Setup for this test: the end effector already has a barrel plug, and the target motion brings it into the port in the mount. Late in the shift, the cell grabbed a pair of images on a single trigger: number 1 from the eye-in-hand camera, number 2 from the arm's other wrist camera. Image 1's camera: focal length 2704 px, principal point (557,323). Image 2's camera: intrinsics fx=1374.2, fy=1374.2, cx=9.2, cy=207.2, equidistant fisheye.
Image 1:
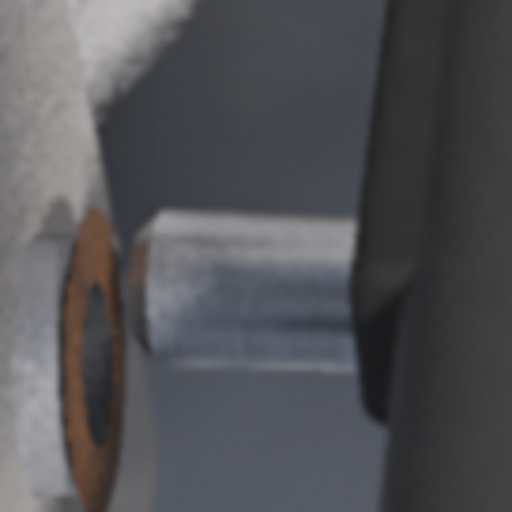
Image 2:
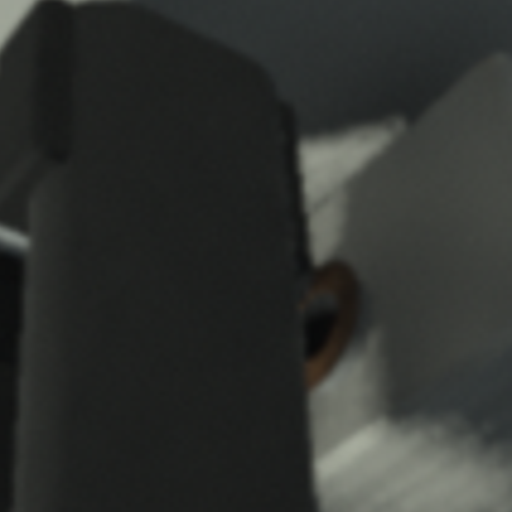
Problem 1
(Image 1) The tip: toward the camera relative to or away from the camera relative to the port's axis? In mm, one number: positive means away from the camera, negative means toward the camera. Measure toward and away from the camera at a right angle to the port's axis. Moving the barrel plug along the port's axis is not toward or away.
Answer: 2.2
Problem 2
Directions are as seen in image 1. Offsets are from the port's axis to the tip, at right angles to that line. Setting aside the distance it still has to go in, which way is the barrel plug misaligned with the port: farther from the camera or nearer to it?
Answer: Farther
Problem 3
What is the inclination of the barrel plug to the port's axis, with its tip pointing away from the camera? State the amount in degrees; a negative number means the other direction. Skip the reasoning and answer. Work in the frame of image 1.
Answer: 2
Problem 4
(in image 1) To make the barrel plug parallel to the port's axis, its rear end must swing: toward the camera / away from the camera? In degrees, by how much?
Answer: Away, 2°
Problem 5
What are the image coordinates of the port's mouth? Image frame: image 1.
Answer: (96,364)
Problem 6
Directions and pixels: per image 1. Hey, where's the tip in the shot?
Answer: (139,287)
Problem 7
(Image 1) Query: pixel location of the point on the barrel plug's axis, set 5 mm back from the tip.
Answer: (280,290)
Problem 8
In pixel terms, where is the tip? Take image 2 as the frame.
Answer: (297,287)
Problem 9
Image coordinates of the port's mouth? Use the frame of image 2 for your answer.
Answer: (313,327)
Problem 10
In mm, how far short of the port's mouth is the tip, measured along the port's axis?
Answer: 1.1 mm
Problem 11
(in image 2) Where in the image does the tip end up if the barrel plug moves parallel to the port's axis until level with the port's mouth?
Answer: (309,292)
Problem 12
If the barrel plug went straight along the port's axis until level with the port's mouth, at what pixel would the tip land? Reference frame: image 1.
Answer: (107,287)
